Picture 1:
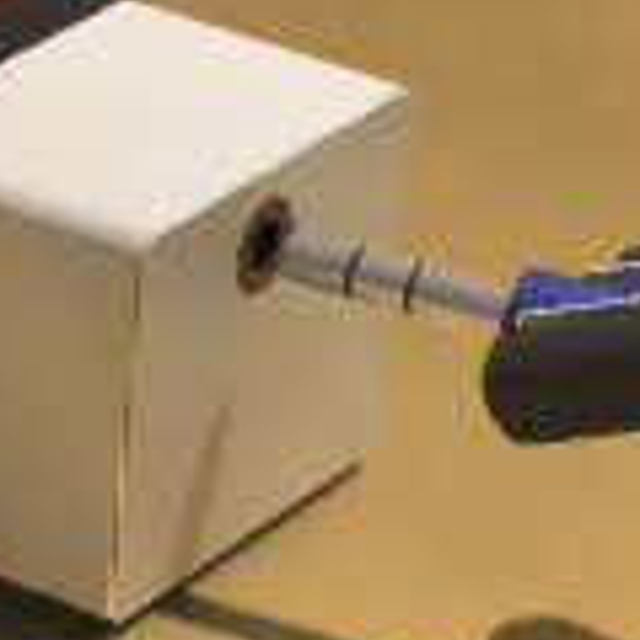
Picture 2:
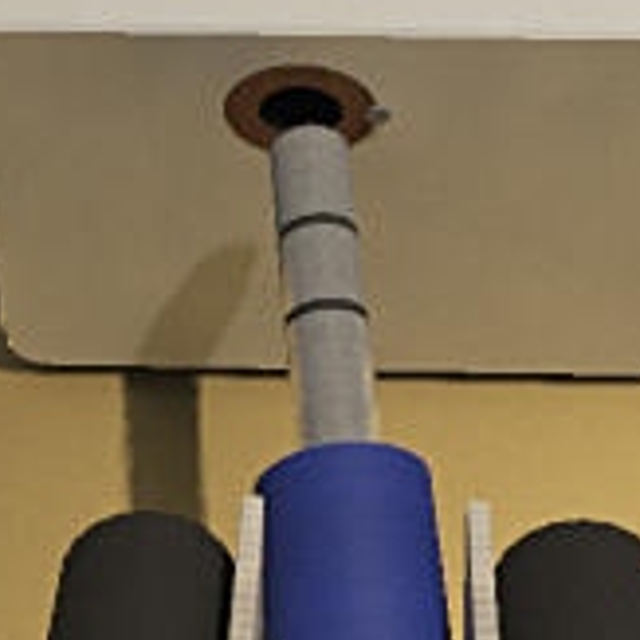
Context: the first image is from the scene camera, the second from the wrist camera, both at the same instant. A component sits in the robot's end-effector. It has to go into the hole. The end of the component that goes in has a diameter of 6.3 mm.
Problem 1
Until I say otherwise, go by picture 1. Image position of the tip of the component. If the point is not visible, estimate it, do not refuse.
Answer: (286, 252)

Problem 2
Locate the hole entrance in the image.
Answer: (264, 245)

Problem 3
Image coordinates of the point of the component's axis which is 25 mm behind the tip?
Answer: (480, 307)

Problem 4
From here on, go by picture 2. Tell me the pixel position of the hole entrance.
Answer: (300, 111)

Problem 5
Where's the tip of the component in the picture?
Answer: (307, 140)

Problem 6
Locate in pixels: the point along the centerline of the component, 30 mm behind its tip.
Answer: (342, 485)

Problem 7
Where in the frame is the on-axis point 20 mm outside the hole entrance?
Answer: (292, 327)

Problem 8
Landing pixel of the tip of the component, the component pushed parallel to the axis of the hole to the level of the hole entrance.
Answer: (308, 113)

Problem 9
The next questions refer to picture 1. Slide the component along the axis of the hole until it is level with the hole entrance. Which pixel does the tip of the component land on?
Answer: (266, 245)

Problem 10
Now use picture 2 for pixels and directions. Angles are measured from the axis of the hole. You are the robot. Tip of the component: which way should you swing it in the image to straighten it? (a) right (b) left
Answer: a

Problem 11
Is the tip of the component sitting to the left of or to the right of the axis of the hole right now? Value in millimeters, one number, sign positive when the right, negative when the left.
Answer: 0.6

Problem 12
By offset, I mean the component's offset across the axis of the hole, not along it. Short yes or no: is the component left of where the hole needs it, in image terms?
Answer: No

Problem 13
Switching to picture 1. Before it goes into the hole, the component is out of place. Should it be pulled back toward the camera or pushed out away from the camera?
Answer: Pulled back

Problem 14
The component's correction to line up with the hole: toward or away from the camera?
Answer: Toward

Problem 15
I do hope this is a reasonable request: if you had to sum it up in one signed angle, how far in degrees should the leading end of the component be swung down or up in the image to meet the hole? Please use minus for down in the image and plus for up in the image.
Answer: +3°

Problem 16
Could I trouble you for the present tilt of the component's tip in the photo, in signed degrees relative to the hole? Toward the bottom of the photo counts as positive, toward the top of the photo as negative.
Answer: +3°
